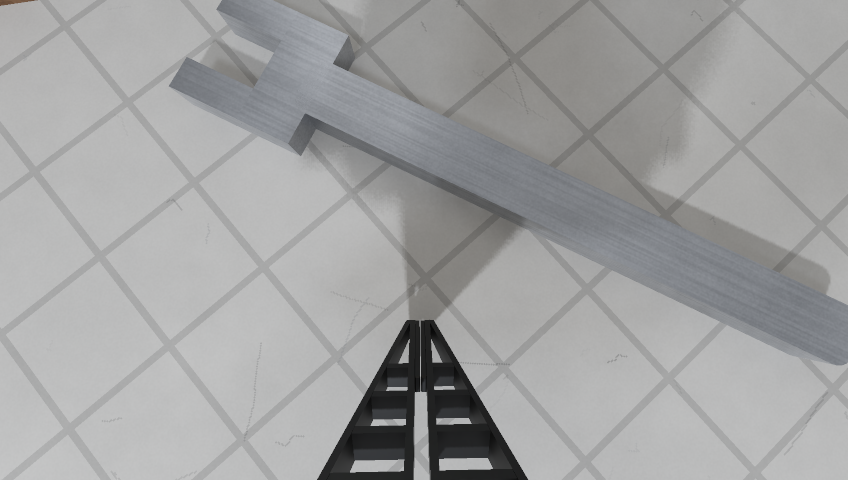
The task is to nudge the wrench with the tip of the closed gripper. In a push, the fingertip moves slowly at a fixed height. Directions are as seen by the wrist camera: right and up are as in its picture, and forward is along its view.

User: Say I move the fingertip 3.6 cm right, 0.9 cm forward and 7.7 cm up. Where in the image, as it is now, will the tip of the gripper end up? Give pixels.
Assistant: (525, 96)

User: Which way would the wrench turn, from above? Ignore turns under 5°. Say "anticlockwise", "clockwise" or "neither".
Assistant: anticlockwise

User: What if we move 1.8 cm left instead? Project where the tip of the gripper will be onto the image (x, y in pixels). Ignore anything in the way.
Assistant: (362, 326)

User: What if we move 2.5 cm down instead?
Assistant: (420, 404)
